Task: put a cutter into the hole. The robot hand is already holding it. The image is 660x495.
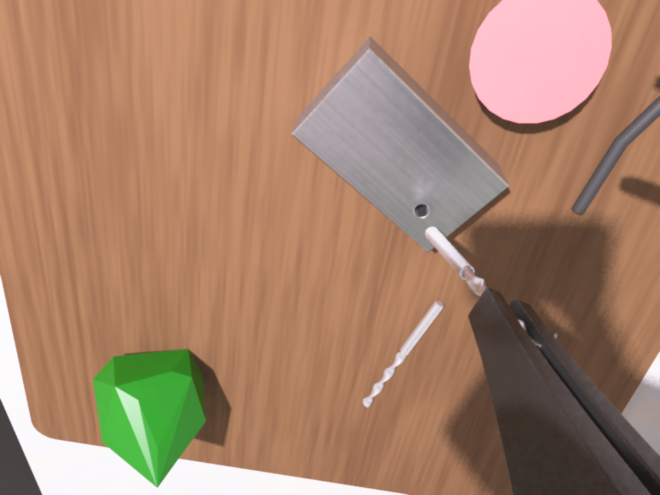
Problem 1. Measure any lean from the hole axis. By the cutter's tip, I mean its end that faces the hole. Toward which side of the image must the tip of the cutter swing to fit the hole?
Right
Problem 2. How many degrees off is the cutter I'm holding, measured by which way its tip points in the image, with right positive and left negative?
-15°
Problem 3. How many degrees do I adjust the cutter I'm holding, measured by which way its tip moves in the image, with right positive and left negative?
15°
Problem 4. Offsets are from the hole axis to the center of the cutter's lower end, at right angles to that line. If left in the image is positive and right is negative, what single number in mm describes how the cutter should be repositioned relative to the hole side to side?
+2.0 mm
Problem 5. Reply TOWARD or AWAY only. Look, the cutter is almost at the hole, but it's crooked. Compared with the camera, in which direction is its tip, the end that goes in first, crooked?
AWAY
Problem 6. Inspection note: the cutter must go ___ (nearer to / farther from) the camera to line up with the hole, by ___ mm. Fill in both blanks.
Nearer to, 3.3 mm
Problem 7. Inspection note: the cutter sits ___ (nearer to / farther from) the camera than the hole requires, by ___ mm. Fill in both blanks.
Farther from, 3.3 mm
